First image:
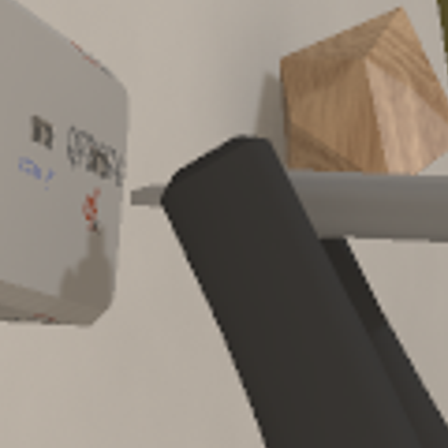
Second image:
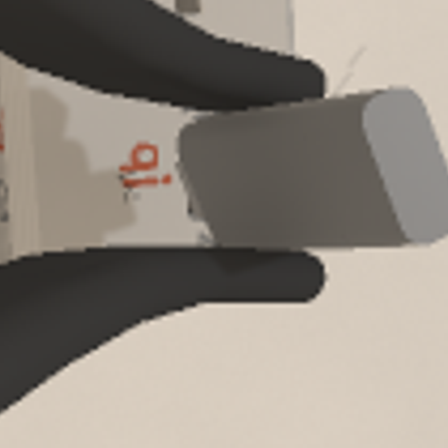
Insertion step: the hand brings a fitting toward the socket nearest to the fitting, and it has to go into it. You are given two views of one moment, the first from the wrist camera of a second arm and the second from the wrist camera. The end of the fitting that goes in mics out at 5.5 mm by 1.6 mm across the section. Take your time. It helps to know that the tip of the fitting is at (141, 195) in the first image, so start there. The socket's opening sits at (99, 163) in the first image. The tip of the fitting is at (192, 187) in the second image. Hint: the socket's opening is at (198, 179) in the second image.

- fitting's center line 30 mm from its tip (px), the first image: (402, 206)
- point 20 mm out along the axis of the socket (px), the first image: (276, 170)
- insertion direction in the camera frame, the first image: [-0.98, -0.05, 0.17]
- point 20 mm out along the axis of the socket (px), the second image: (308, 200)
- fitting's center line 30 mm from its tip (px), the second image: (357, 171)
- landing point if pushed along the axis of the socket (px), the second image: (166, 182)
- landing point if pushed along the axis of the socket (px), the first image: (97, 193)
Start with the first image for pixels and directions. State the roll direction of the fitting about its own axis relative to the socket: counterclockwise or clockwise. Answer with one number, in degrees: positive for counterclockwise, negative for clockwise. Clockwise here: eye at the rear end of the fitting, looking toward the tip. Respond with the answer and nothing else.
+16
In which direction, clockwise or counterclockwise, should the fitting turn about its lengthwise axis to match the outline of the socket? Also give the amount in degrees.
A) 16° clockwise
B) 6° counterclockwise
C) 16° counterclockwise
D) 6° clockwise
A
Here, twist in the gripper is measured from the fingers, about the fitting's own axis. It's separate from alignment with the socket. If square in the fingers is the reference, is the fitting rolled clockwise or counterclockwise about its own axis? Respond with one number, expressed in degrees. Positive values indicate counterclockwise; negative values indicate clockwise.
+24
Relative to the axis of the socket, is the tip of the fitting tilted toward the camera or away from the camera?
away
